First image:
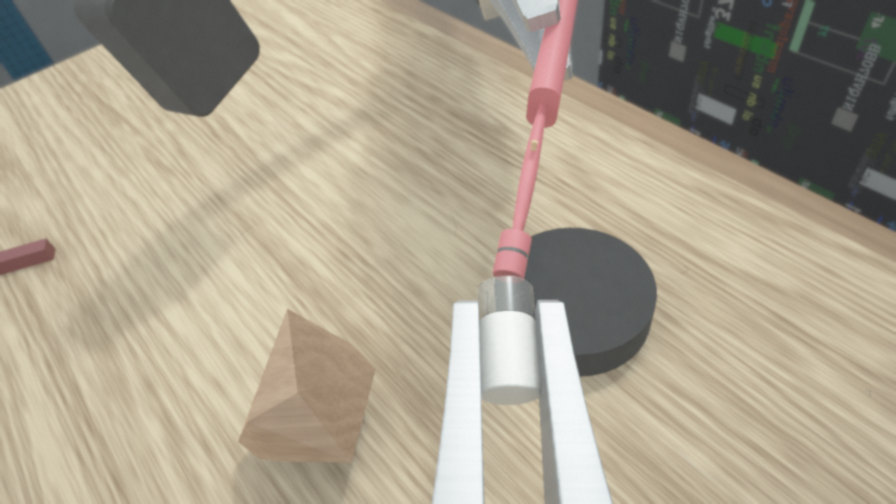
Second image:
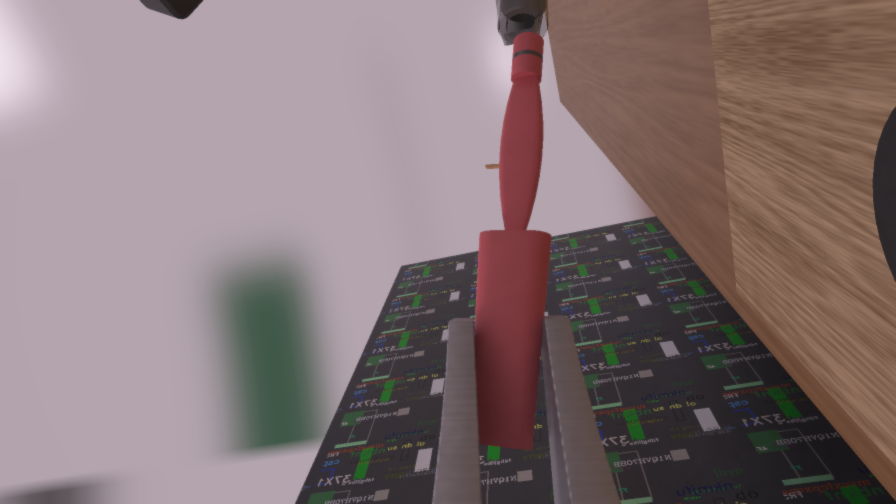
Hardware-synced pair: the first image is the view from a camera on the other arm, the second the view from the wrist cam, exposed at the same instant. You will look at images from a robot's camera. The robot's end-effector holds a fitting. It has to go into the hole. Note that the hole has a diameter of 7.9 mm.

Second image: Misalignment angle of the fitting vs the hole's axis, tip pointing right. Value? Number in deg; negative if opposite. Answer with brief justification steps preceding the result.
Tip at [528, 40]
50 mm back along its center line: [514, 244]
If it were straight, that would be at [527, 222]
The difference has a component of 13.0 px left
At about 4.86 px/mm, that's 13.0 / 4.86 = 2.7 mm
Its tail end leans asin(2.7 / 50) = 3° that way, so its tip points right
=> +3

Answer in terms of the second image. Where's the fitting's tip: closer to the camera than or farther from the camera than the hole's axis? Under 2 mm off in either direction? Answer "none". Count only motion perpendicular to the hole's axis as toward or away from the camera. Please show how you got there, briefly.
The second image: tip at [528, 40], hole at [522, 27]
The first image: tip at [507, 276], hole at [504, 288]
Let g be the gap along the axis, d the offset away from the second image's camera, and s the offset to the right in the second image
s ≈ 1.5 mm
In the second image it looks 2.9 mm out along the axis: 0.67 g + 0.75 d - 0.01 s = 2.9
In the first image it looks 0.8 mm across the axis (right is positive): 0.99 d + 0.14 s = 0.8
Solving: g = 3.7 mm, d = 0.6 mm
=> none

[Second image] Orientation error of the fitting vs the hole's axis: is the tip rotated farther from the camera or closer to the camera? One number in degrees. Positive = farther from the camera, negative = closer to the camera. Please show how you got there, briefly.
Tip at [528, 40]
50 mm back along its center line: [514, 244]
If it were straight, that would be at [527, 222]
The difference has a component of 29.1 px farther from the camera
At about 2.41 px/mm, that's 29.1 / 2.41 = 12.1 mm
Its tail end leans asin(12.1 / 50) = 14° that way, so its tip points closer to the camera
=> -14

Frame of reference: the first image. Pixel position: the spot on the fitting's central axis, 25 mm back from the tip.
[527, 183]

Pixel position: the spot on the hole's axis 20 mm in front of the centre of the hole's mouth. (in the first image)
[501, 213]

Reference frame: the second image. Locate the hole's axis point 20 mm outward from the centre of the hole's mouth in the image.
[521, 91]

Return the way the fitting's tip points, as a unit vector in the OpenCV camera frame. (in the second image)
[0.09, -0.97, 0.24]

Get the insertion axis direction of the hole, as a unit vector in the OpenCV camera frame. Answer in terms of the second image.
[0.07, -0.88, 0.47]

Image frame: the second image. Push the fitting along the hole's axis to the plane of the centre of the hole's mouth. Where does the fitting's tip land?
[528, 29]

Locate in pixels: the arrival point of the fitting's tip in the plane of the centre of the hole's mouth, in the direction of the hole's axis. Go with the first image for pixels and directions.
[508, 291]

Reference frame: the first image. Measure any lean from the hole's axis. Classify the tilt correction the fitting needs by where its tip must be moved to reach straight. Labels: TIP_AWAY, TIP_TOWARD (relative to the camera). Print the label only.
TIP_TOWARD

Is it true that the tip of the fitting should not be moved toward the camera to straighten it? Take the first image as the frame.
No

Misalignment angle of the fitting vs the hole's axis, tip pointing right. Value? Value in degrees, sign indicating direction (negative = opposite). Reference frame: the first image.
-13

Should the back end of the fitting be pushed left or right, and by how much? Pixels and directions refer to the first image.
Left, 13°
